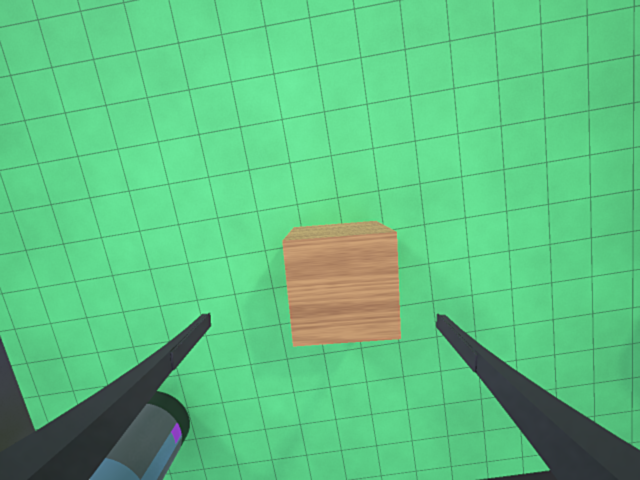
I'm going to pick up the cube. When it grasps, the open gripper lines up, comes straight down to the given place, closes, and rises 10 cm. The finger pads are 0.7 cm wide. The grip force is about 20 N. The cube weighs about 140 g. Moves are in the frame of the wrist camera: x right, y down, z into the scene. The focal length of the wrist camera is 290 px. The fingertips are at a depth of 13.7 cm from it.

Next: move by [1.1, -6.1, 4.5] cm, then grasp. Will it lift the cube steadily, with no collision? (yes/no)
no

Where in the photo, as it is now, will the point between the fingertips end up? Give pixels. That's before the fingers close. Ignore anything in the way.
[339, 203]

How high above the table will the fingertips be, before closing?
3.5 cm
